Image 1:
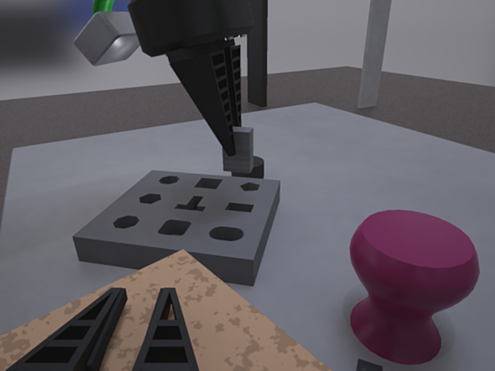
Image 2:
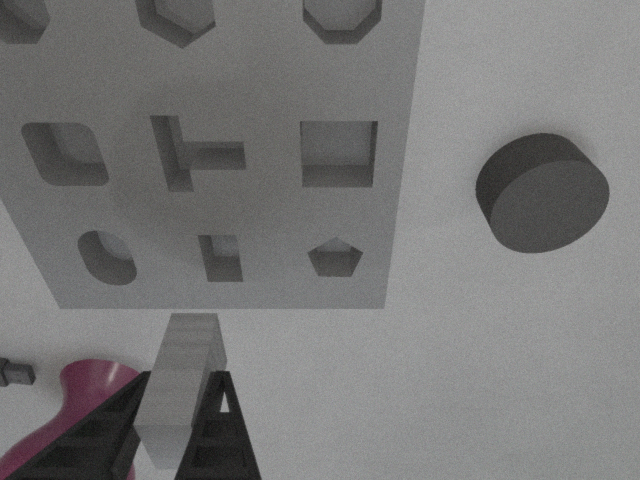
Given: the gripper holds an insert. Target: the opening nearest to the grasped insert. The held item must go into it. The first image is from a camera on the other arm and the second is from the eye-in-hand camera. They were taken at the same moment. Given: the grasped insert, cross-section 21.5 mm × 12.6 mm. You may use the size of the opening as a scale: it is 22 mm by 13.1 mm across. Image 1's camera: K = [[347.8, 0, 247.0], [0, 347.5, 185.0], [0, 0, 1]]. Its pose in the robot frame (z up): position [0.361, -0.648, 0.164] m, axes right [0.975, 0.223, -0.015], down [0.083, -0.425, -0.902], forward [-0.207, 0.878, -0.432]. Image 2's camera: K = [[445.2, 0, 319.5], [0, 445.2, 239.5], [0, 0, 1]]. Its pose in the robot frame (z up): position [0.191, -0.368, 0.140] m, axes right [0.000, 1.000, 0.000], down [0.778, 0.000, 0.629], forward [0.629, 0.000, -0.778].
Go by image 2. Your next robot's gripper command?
It's lined up and straight, so guide it straight in.

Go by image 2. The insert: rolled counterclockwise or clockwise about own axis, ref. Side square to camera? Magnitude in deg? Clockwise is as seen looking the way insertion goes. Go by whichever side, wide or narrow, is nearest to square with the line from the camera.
18.5° counterclockwise
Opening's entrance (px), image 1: [239, 207]
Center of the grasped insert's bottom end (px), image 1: [238, 169]
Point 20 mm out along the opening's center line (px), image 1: [239, 185]
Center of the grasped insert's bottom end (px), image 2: [200, 337]
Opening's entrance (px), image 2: [221, 259]
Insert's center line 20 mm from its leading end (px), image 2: [184, 400]
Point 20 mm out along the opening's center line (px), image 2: [210, 301]
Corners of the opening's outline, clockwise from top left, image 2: [197, 235], [236, 235], [243, 281], [207, 281]
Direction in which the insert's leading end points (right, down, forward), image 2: [0.00, -0.63, 0.78]
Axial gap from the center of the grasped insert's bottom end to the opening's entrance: 34.7 mm
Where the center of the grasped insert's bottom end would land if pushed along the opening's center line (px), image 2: [221, 259]
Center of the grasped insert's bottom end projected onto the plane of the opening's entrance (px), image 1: [239, 207]
